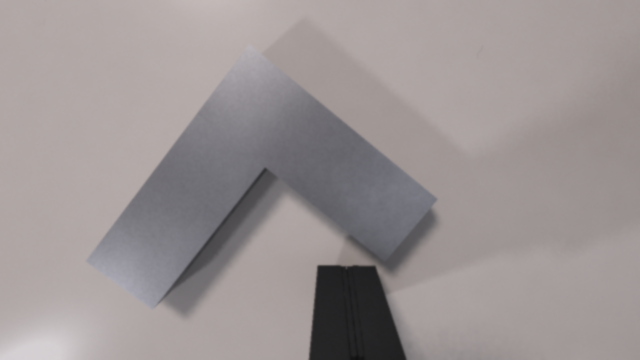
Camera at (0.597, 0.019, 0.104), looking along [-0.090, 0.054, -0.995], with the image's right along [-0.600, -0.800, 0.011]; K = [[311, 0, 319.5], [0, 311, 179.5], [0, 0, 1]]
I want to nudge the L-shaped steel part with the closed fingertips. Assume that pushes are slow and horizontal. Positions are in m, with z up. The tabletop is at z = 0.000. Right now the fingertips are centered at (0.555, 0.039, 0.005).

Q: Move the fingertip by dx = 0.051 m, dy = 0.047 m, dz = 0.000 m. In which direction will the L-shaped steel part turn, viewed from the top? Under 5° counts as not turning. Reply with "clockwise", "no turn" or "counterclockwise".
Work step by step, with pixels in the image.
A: The push goes from (345, 286) to (136, 250).
In the image, it goes mostly left.
The center of mass is at (258, 180).
The push's line passes below the center of mass.
Pushing left, below the center of mass, turns it clockwise.
Answer: clockwise

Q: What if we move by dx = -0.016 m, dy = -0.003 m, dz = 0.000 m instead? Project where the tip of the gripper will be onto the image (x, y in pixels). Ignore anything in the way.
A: (381, 316)

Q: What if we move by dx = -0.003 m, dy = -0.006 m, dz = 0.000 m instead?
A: (364, 284)
